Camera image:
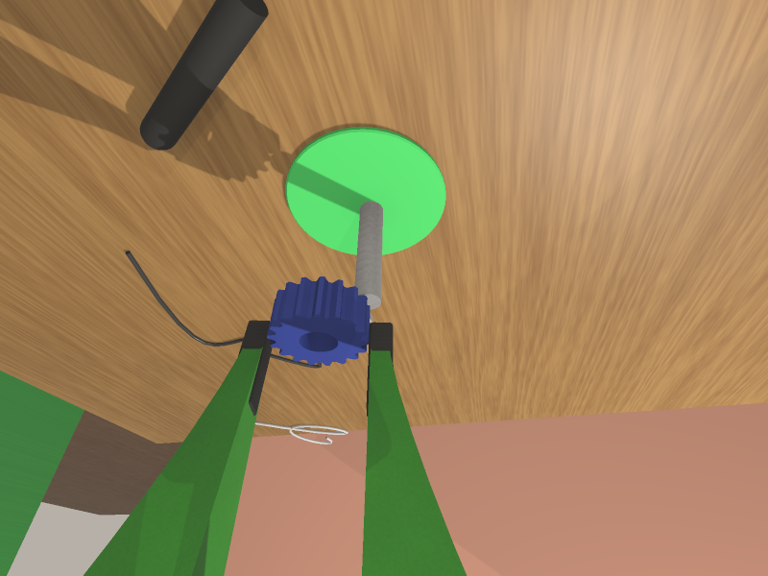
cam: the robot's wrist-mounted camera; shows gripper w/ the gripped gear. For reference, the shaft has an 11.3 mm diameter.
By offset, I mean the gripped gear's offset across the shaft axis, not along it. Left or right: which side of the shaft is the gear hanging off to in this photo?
left
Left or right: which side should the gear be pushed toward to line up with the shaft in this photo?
right
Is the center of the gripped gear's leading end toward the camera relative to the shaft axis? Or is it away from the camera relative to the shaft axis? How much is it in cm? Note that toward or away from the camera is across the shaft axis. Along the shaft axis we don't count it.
toward, 0.38 cm
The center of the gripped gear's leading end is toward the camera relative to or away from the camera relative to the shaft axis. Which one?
toward
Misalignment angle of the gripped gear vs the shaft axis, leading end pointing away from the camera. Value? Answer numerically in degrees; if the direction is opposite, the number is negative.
0
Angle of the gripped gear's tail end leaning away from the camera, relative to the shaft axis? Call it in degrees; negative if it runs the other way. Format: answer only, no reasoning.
0
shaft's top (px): (367, 302)
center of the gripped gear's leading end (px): (322, 306)
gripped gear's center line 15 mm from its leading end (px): (318, 339)
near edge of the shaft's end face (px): (368, 293)
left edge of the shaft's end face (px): (353, 300)
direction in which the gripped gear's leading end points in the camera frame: [0.00, -0.79, 0.61]
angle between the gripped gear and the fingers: 7°
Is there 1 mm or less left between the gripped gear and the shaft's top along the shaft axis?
no
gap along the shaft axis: 0.65 cm
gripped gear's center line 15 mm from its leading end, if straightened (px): (318, 339)
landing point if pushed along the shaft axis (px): (324, 292)
